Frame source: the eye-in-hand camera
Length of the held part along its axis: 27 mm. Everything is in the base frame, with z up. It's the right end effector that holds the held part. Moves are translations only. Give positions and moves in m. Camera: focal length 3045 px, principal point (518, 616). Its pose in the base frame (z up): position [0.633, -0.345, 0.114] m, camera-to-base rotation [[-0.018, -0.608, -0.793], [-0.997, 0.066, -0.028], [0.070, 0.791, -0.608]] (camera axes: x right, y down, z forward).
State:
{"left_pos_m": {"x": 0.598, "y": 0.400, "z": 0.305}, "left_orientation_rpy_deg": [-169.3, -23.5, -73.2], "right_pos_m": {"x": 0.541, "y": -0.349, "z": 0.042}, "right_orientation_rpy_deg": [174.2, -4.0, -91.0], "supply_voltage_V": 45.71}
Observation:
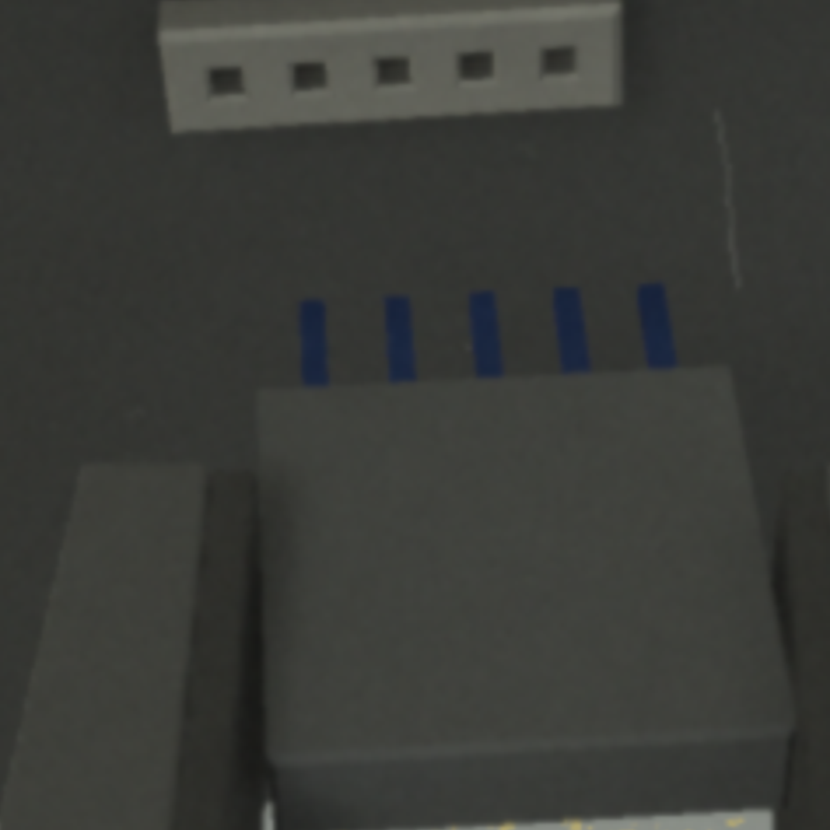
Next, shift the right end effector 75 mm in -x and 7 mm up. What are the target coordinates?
{"x": 0.466, "y": -0.349, "z": 0.049}
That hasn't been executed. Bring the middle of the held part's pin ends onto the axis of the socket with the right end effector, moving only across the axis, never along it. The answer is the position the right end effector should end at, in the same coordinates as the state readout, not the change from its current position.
{"x": 0.546, "y": -0.346, "z": 0.041}
